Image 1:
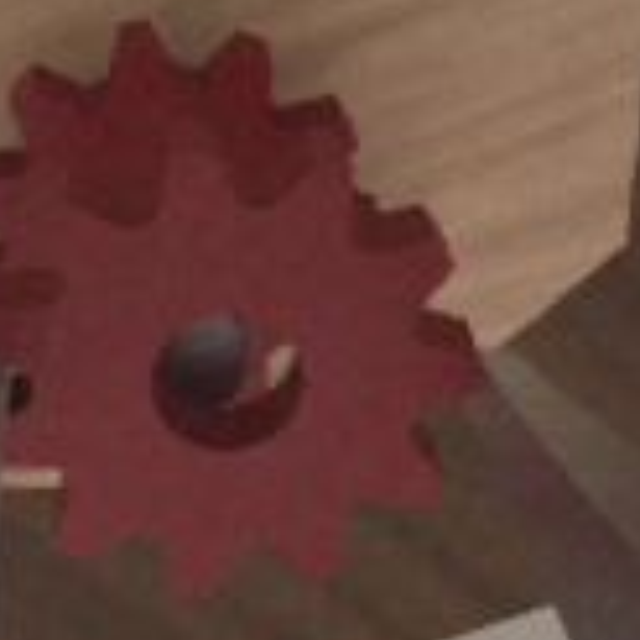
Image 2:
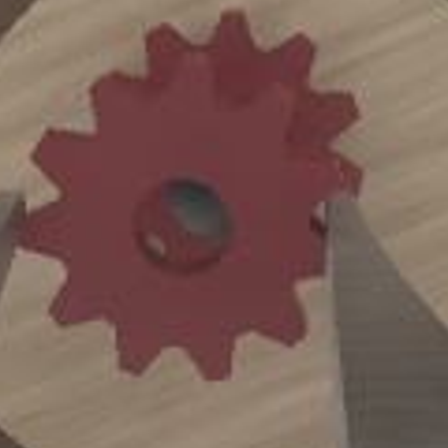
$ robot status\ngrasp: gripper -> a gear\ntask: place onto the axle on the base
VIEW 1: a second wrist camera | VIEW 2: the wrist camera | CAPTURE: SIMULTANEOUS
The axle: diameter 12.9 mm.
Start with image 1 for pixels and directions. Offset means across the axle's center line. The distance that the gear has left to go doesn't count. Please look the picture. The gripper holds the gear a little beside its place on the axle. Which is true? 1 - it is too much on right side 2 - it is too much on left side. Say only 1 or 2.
1
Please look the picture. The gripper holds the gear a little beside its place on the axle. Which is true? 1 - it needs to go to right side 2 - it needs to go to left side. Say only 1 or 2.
2
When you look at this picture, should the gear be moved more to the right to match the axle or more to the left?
left
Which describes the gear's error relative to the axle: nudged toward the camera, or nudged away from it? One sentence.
It's nudged toward the camera.
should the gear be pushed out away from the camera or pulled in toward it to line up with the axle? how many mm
pushed out away from the camera, 2.2 mm
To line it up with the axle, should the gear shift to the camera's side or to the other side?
the other side
